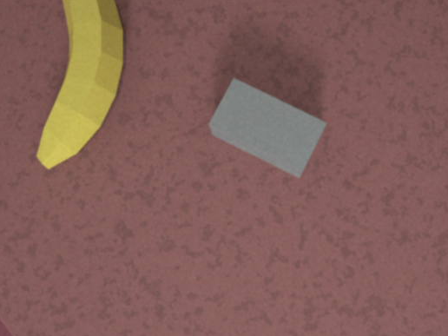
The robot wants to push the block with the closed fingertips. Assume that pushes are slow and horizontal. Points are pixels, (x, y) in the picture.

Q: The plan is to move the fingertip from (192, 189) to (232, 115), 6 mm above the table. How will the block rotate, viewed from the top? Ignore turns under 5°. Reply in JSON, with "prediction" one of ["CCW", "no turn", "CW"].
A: {"prediction": "CW"}
